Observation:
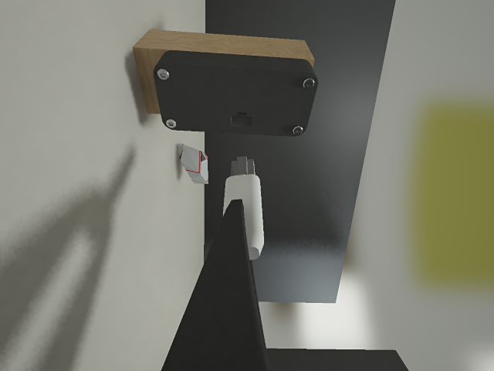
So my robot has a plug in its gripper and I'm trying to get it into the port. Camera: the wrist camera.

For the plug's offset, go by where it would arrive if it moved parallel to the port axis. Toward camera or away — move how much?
10.2 mm toward the camera.
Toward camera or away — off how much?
10.2 mm away from the camera.
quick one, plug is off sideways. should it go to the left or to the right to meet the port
to the left
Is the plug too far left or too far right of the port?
right
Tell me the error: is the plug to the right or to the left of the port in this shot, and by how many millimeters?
To the right, 1.3 millimeters
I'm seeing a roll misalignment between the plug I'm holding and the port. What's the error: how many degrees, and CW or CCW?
11° CCW
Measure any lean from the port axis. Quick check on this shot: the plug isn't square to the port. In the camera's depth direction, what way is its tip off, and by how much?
Away from the camera, 3°
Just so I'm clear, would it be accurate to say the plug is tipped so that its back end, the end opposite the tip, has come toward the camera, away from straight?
Yes
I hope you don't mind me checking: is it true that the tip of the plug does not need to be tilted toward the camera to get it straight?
No
